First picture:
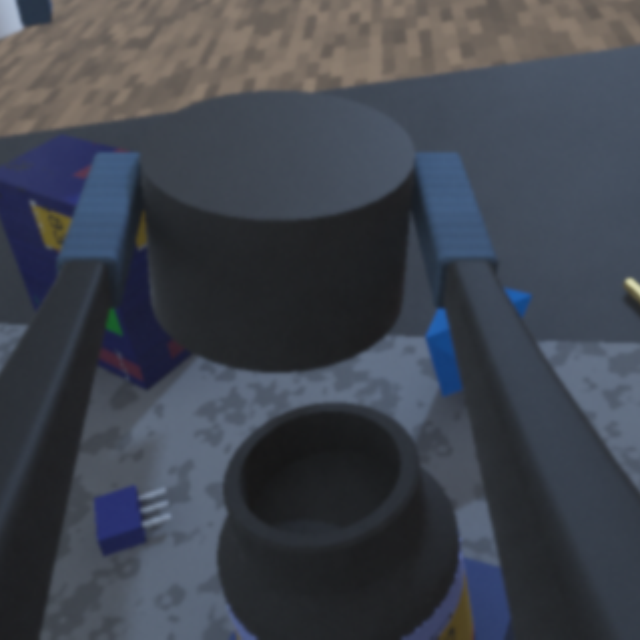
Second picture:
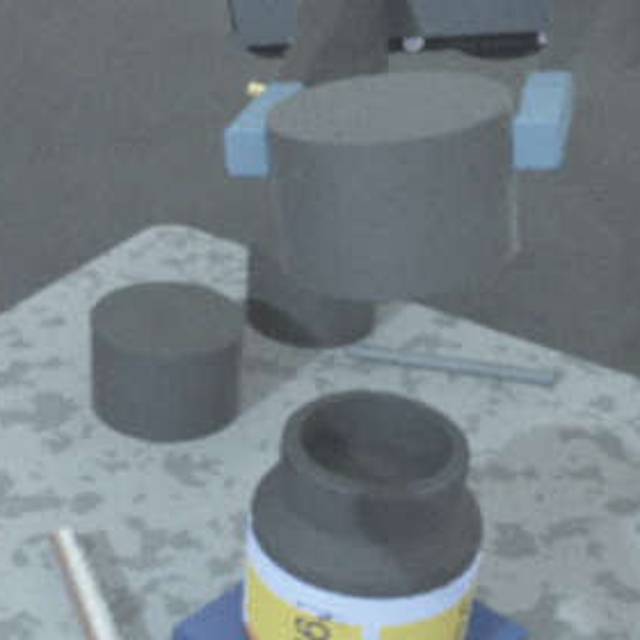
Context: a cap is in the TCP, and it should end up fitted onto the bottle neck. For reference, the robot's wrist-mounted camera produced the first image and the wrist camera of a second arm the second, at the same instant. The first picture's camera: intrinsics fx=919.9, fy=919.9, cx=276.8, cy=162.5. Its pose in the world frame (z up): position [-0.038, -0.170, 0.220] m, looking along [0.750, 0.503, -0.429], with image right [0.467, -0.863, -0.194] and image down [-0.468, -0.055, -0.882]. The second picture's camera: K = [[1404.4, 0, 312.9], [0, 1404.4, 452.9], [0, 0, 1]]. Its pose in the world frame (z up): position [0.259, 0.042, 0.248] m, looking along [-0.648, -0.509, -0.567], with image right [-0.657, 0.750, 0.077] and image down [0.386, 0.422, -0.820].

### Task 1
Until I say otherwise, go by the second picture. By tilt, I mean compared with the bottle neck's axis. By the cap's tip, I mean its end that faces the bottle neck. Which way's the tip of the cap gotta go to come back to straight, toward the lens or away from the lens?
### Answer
Away
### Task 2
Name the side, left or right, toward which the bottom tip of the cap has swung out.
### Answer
right
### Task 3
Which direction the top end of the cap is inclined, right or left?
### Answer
It is inclined to the left.
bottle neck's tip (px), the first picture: [319, 468]
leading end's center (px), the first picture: [277, 289]
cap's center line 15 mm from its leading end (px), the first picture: [277, 214]
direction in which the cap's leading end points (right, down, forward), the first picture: [0.00, 0.88, 0.48]
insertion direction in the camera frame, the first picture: [0.19, 0.88, 0.43]
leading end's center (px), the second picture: [399, 254]
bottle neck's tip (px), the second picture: [376, 439]
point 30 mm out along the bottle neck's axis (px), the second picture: [392, 306]
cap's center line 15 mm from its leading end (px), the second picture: [393, 175]
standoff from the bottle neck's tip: 40.9 mm
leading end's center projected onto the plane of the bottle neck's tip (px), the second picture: [376, 440]
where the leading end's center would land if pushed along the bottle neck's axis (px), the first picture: [319, 466]
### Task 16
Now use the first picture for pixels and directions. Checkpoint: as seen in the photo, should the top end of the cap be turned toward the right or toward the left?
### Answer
left
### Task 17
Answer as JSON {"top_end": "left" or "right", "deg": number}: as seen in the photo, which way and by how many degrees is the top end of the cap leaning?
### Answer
{"top_end": "right", "deg": 11}
